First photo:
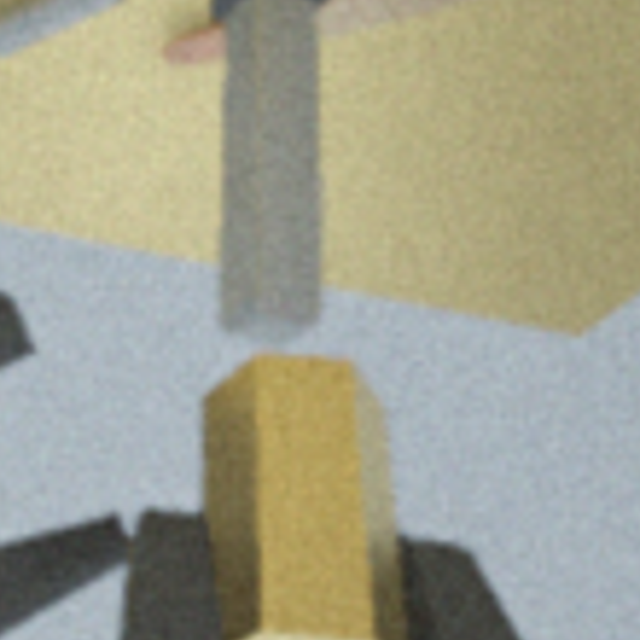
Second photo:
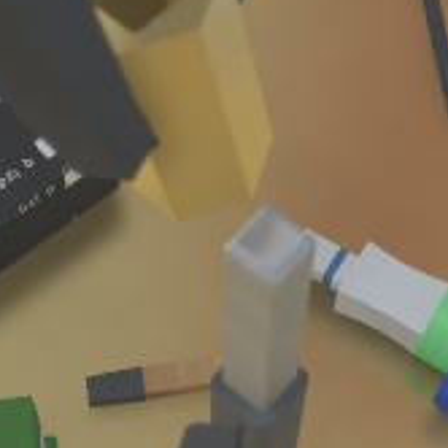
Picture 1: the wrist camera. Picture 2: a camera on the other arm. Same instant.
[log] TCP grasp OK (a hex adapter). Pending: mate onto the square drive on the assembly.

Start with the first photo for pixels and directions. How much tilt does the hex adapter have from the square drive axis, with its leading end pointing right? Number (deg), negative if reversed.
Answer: -2
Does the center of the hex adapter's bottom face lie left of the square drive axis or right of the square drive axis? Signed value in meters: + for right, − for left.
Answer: 0.0025
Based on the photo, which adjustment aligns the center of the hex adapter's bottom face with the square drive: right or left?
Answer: Left
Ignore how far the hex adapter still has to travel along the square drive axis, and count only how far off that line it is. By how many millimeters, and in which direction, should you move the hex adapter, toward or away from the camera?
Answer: 10.2 mm away from the camera
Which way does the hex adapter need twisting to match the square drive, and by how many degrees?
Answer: Counterclockwise, 6°
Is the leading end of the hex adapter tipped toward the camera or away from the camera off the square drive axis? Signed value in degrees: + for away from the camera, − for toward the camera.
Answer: 12
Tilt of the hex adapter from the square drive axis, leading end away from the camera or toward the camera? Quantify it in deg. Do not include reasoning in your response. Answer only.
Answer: Away, 12°
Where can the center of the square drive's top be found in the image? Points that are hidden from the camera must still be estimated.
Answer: (270, 331)
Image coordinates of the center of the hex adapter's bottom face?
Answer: (293, 400)
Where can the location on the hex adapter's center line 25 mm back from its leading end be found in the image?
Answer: (302, 607)
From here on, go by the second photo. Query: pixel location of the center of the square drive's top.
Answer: (271, 239)
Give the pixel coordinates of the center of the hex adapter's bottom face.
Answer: (200, 160)
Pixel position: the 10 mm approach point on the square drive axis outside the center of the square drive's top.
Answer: (274, 202)
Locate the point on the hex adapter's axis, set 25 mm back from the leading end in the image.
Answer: (155, 32)
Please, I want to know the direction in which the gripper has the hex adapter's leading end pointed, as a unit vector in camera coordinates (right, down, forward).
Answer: [0.18, 0.54, 0.82]
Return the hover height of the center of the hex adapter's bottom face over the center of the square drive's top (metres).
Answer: 0.0135 m
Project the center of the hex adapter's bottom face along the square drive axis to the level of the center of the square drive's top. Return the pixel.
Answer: (201, 213)
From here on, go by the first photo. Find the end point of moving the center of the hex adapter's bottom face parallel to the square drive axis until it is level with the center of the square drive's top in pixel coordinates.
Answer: (292, 291)
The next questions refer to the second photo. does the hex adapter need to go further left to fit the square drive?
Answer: no
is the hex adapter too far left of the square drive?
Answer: yes
